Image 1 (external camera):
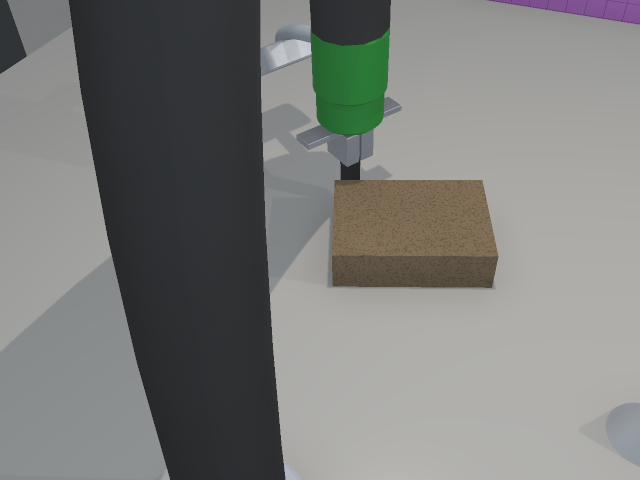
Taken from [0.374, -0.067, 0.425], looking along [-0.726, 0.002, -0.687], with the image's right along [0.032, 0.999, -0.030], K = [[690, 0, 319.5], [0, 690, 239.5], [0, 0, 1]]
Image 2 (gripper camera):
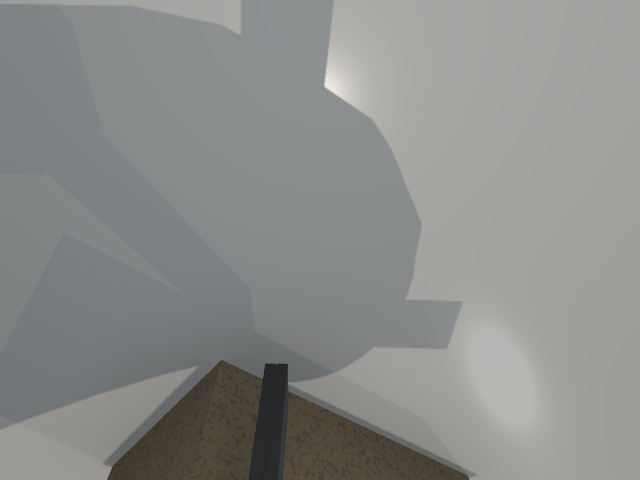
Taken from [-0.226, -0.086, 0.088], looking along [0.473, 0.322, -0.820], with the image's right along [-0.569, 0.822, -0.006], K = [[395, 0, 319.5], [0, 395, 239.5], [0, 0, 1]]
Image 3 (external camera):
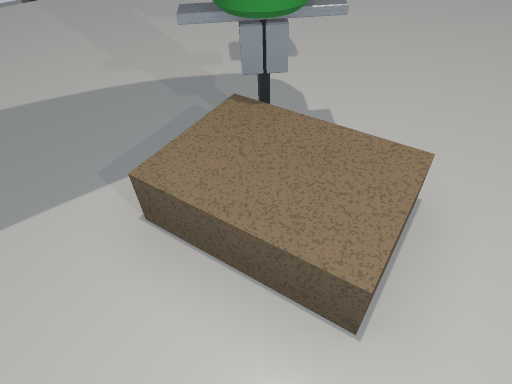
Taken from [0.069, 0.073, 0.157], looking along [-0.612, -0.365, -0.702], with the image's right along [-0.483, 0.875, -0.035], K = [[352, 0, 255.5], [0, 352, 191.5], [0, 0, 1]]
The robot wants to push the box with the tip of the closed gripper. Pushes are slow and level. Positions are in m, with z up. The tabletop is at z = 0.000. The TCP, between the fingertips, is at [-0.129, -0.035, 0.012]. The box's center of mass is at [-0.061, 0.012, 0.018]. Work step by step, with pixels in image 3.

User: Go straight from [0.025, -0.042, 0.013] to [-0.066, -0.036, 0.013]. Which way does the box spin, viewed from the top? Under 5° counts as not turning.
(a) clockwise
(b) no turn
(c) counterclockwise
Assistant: Center of mass: [282, 188]
Path: [102, 272] to [217, 166]
Looking along the push, its line passes 0.049 m left of the center of mass.
Pushing on the left turns it clockwise.
Answer: a
